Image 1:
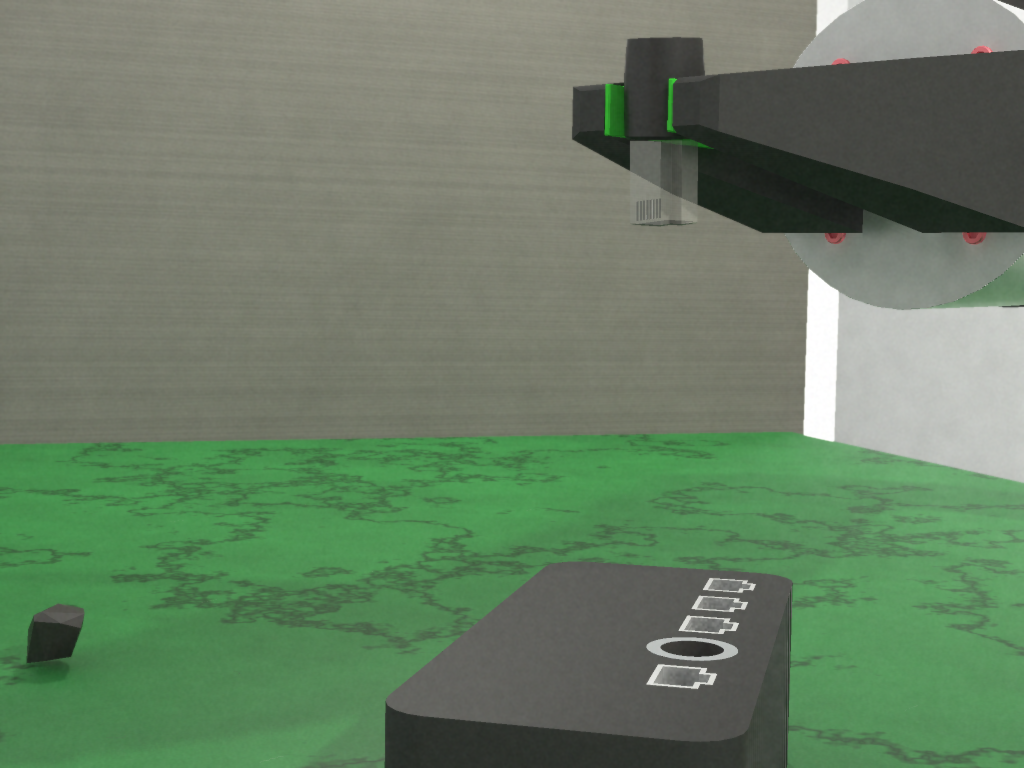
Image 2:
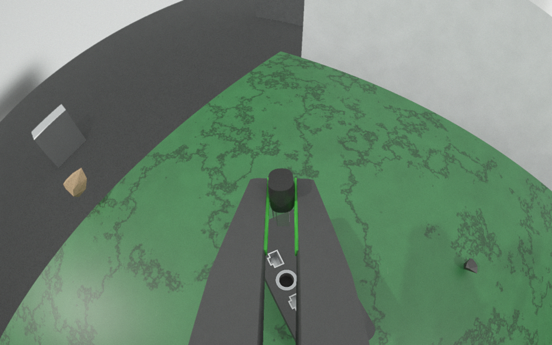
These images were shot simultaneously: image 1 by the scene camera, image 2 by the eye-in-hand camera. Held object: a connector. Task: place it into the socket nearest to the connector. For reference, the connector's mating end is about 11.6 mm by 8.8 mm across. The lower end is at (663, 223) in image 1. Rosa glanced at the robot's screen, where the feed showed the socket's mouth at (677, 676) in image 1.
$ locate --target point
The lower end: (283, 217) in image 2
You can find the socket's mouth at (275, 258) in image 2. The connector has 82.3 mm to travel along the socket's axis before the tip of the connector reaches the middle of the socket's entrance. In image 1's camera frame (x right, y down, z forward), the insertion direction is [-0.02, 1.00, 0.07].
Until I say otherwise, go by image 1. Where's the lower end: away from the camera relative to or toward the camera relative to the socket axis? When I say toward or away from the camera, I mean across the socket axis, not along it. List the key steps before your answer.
Image 1: lower end at (663, 223), socket at (677, 676)
Image 2: lower end at (283, 217), socket at (275, 258)
Let g be the gap along the axis, d the offset away from image 1's camera, and s the offset to the right in image 1
s ≈ -4.4 mm
In image 1 it looks 79.8 mm out along the axis: 0.96 g + 0.26 d = 79.8
In image 2 it looks 22.8 mm out along the axis: 0.27 g - 0.82 d - 0.51 s = 22.8
Solving: g = 82.6 mm, d = 2.1 mm
So: away
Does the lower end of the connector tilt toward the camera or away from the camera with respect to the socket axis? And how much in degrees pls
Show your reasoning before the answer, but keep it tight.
If it were straight, the connector would be seen about 92° from end-on
It's seen about 85° from end-on
Its tail end leans 92 - 85 = 7° toward the camera, so its lower end points away from the camera
So: away, 7°
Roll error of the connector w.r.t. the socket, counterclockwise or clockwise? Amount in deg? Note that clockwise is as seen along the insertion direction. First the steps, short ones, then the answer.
Across its lower end, its midline runs from (643, 221) to (684, 224)
Matched to the socket, that would run from (639, 222) to (688, 223)
So it's rolled about 26° clockwise
So: clockwise, 26°
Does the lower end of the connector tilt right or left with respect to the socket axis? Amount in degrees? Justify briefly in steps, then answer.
Lower end at (663, 223)
30 mm back along its center line: (664, 51)
If it were straight, that would be at (667, 53)
The difference has a component of 3.0 px left
At about 5.68 px/mm, that's 3.0 / 5.68 = 0.5 mm
Its tail end leans asin(0.5 / 30) = 1° that way, so its lower end points right
So: right, 1°
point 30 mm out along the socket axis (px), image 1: (681, 513)
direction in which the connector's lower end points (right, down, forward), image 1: [0.02, 0.98, 0.20]
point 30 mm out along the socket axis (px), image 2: (275, 248)
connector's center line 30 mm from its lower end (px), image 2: (280, 182)
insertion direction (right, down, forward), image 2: [0.01, 0.58, 0.81]
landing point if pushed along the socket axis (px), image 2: (281, 257)
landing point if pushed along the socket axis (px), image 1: (653, 672)
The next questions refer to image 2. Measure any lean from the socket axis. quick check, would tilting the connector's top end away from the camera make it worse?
yes
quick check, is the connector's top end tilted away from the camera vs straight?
yes
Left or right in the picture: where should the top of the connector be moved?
Right
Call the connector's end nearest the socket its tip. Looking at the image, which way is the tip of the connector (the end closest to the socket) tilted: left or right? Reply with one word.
right
